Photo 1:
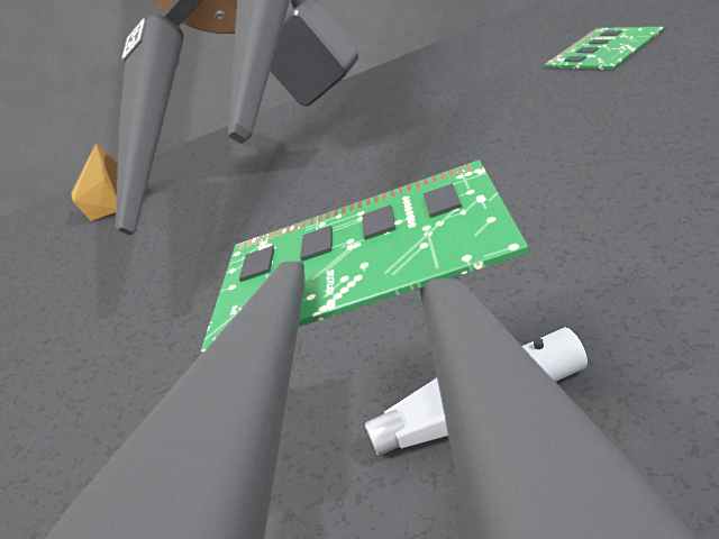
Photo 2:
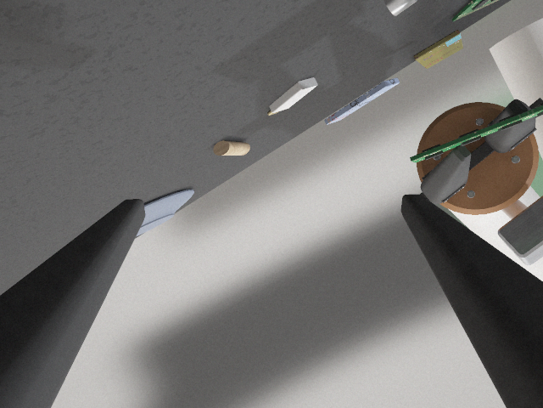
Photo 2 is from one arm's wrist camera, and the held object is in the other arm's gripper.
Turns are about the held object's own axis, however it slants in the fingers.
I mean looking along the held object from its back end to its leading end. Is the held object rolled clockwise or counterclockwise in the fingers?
counterclockwise
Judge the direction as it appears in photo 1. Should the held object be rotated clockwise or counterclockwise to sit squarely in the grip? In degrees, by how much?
19° clockwise
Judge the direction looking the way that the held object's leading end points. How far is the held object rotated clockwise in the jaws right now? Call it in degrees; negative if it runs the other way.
-19
